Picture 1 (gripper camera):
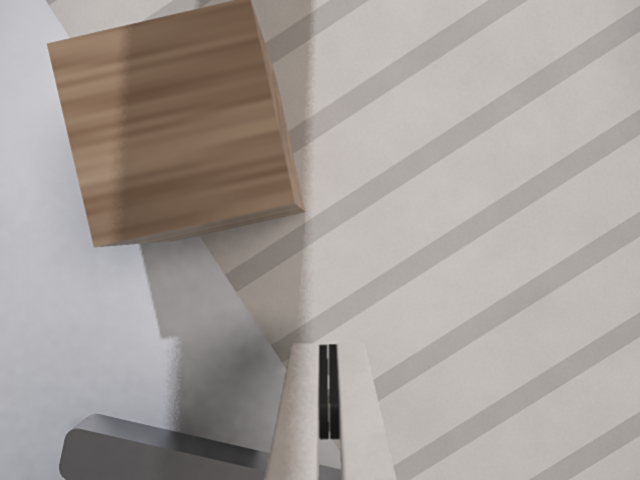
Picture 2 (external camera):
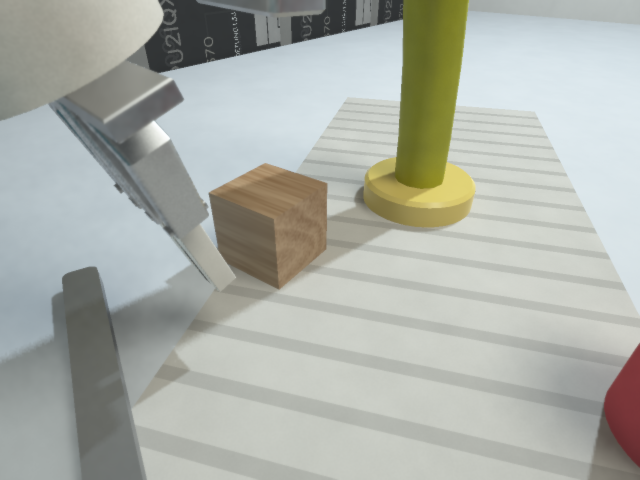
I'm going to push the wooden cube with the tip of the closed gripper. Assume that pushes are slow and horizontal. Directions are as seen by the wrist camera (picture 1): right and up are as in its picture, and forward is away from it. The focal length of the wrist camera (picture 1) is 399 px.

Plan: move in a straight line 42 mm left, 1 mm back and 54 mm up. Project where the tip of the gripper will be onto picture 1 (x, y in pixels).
(174, 165)

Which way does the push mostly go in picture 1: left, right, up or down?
up

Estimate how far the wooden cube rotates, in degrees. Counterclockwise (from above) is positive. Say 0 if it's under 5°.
-11
